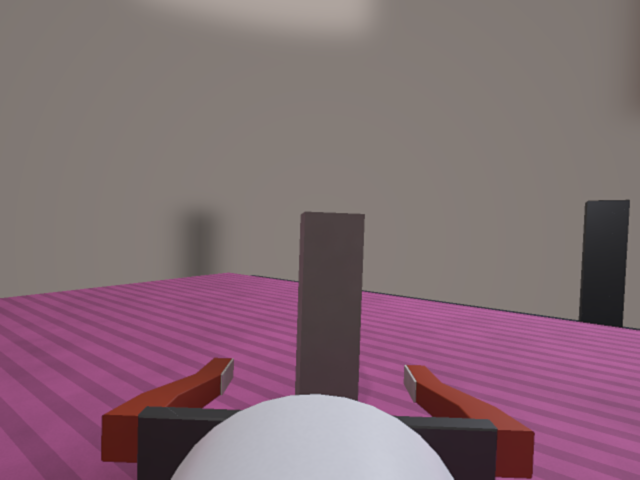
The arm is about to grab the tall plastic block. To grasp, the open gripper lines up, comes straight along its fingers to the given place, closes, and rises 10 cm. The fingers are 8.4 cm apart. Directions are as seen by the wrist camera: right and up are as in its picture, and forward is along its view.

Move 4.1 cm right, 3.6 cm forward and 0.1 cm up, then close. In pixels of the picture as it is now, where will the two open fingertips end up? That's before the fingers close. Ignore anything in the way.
(316, 342) and (455, 347)

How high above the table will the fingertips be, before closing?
4.3 cm

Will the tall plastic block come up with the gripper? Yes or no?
No

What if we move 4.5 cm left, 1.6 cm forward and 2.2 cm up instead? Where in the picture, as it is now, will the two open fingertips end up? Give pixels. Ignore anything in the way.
(159, 316) and (313, 321)

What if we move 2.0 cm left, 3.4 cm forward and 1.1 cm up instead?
(215, 326) and (355, 332)

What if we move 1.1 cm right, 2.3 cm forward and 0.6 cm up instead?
(263, 341) and (412, 346)

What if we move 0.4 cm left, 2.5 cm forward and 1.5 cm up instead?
(238, 323) and (384, 328)

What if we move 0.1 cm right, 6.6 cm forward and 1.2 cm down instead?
(260, 348) and (381, 353)

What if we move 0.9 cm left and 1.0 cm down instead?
(215, 388) and (384, 395)

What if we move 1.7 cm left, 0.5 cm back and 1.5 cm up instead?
(196, 339) and (371, 345)

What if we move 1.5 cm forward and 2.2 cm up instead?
(241, 315) and (396, 321)
